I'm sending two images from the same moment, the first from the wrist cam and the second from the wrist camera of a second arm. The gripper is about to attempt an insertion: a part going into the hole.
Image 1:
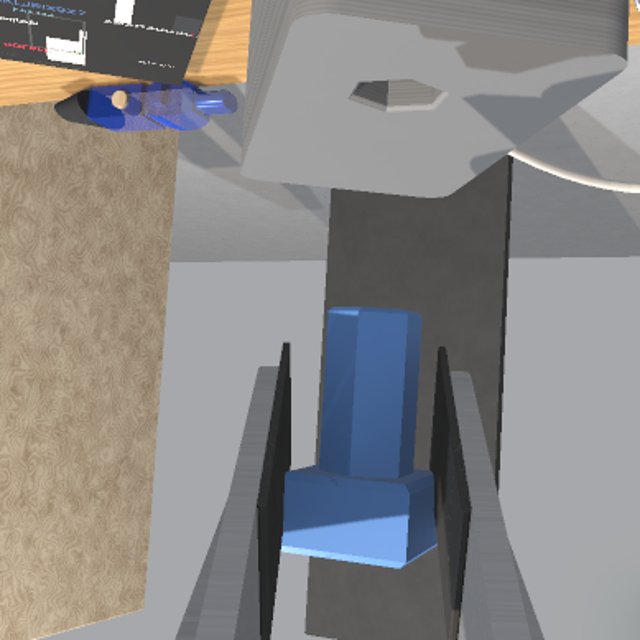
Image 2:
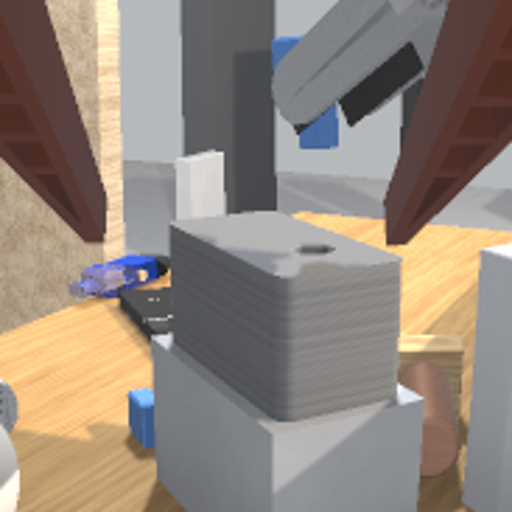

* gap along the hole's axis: 29.4 mm
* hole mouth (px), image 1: [397, 96]
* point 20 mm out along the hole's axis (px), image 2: [312, 180]
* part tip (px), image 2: [318, 147]
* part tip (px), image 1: [375, 309]
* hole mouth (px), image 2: [312, 248]
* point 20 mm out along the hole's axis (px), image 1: [390, 241]
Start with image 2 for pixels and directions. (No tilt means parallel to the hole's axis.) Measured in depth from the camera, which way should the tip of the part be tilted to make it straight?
Away from the camera
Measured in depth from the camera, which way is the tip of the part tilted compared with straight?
Toward the camera
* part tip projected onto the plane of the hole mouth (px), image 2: [318, 248]
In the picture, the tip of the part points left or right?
right
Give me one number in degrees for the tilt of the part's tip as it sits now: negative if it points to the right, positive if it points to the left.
-2°
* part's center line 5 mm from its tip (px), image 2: [318, 130]
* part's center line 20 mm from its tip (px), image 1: [367, 460]
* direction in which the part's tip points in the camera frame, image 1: [0.06, -1.00, 0.02]
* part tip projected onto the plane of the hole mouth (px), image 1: [387, 93]
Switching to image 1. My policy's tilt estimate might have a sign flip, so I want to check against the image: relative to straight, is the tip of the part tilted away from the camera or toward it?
The tip is tilted toward the camera.
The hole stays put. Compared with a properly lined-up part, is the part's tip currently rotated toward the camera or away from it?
The tip is rotated 4° toward the camera.
